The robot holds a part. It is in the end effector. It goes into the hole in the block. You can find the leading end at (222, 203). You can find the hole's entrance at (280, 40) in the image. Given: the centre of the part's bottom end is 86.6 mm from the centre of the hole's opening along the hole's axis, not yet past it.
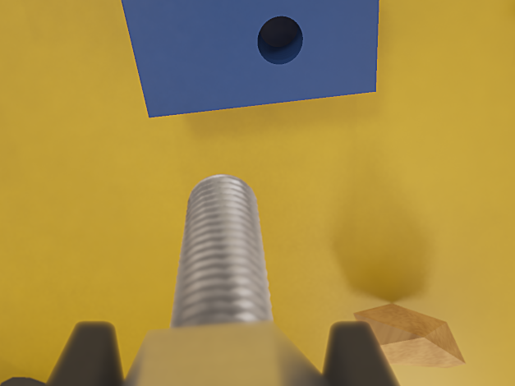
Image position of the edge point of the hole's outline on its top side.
(281, 16)
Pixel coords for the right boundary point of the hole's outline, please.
(302, 41)
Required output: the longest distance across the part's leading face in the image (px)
63 px
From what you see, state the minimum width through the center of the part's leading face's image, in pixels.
55 px
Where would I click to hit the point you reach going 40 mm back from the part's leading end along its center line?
(221, 333)
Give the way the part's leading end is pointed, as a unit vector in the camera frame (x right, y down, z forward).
[0.00, -0.54, 0.84]
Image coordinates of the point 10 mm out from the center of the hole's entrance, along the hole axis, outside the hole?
(280, 46)
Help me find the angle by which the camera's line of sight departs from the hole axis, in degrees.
9.4°
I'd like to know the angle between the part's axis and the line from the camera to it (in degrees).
29.4°
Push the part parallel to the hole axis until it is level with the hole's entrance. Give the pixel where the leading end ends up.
(243, 96)
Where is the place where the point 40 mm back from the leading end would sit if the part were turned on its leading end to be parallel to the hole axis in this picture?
(196, 332)
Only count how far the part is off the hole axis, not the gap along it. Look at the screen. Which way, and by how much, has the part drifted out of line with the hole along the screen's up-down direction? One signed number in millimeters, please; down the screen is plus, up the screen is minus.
+21 mm
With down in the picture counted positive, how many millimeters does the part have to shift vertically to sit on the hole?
-21 mm
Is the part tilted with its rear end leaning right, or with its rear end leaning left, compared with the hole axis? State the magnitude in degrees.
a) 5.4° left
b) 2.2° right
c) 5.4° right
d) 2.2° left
c
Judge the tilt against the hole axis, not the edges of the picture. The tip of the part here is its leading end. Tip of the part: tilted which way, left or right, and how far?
5.4° to the left
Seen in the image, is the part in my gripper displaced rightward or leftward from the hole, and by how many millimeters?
Leftward, 13 mm
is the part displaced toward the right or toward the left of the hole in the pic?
toward the left
